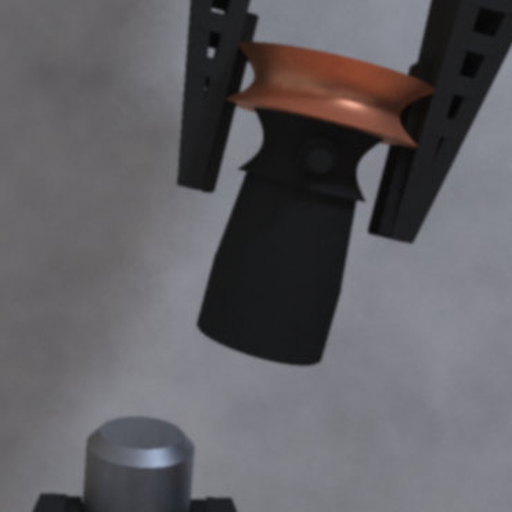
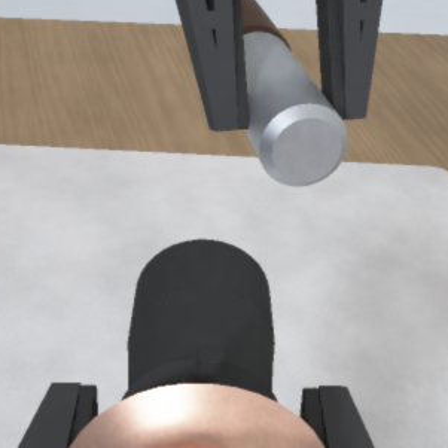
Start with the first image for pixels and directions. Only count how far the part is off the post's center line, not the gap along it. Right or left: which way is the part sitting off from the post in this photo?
right

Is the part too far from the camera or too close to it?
Too far from the camera, by 24.5 mm.

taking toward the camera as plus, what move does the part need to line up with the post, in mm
+24.5 mm

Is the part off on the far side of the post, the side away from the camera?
Yes

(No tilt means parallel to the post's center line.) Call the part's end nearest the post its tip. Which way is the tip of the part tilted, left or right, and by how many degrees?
Left, 10 degrees

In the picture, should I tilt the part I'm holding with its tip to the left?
No
